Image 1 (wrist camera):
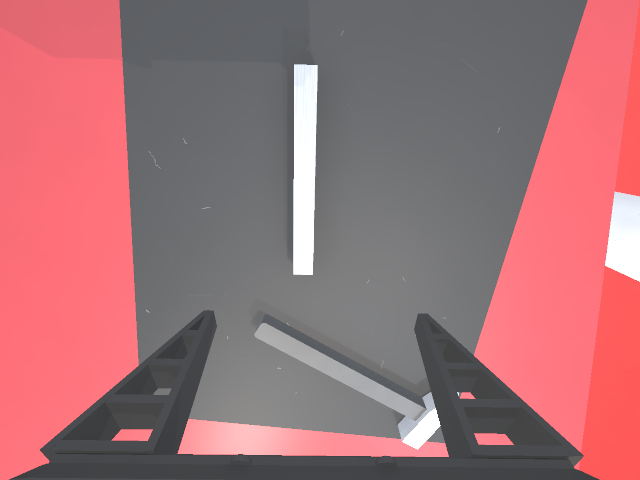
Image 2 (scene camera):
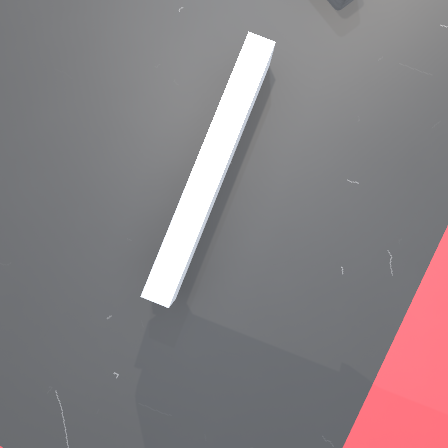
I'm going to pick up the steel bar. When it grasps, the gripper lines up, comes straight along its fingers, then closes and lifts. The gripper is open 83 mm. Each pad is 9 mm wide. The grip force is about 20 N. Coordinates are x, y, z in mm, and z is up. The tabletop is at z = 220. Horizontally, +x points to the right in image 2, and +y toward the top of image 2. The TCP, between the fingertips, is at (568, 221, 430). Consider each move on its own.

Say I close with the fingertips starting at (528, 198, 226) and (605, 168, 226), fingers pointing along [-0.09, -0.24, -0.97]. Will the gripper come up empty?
No

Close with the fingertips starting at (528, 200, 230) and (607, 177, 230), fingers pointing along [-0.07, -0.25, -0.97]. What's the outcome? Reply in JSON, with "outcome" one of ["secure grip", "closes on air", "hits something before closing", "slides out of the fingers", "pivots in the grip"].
{"outcome": "secure grip"}

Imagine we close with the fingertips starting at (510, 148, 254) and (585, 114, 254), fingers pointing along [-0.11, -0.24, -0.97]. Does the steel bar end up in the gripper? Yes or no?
No

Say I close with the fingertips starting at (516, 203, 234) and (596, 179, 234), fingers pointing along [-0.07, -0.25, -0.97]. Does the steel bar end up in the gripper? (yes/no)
yes

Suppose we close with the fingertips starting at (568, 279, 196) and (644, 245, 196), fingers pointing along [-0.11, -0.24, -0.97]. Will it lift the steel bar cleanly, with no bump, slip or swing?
No.

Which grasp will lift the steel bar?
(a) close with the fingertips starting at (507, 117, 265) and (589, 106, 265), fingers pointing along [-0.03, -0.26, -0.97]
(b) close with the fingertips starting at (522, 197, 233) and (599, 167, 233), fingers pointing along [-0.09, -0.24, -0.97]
(b)

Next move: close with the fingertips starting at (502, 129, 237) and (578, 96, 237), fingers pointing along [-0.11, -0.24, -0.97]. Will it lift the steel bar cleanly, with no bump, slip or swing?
No

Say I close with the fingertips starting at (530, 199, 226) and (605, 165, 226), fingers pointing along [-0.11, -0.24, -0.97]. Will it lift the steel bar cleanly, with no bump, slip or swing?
Yes.

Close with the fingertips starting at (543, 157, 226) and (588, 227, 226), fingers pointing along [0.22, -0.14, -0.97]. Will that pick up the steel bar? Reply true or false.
false

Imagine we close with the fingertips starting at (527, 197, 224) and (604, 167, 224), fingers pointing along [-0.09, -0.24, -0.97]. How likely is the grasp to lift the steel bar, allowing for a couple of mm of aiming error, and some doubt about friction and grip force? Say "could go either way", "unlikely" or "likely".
likely
